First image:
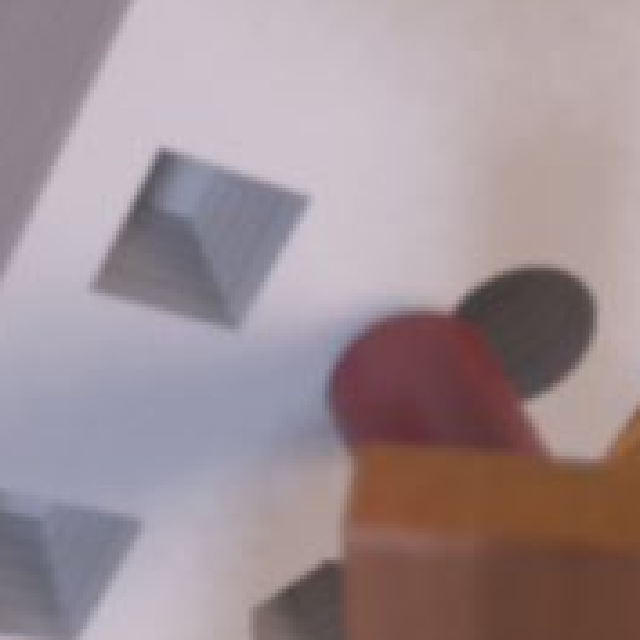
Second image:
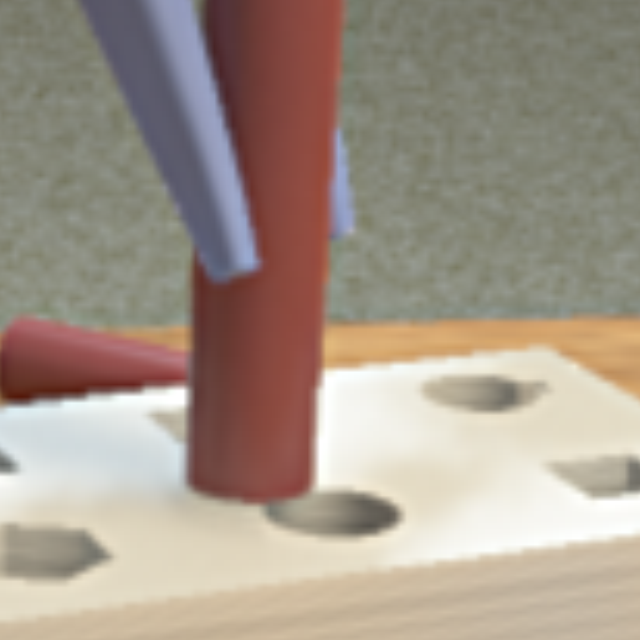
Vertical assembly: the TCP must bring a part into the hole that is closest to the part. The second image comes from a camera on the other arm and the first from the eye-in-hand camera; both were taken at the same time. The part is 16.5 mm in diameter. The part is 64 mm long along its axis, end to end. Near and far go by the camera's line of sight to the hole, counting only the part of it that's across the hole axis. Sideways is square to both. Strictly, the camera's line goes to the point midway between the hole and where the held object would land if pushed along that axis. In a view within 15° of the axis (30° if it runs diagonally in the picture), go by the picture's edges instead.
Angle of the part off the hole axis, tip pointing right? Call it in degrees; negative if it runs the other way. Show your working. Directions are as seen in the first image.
Tip at (407, 381)
10 mm back along its center line: (442, 446)
If it were straight, that would be at (442, 446)
The difference has a component of 0.0 px right
At about 10.9 px/mm, that's 0.0 / 10.9 = 0.0 mm
Its tail end leans asin(0.0 / 10) = 0° that way
Answer: 0
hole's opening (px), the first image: (516, 338)
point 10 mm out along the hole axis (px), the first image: (556, 400)
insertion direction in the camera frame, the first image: [-0.28, -0.60, 0.75]
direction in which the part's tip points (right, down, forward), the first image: [-0.28, -0.60, 0.75]
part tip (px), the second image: (249, 480)
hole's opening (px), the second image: (332, 512)
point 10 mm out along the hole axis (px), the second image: (337, 435)
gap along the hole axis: 1.7 mm
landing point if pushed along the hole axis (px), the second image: (248, 492)
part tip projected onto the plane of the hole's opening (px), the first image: (401, 370)
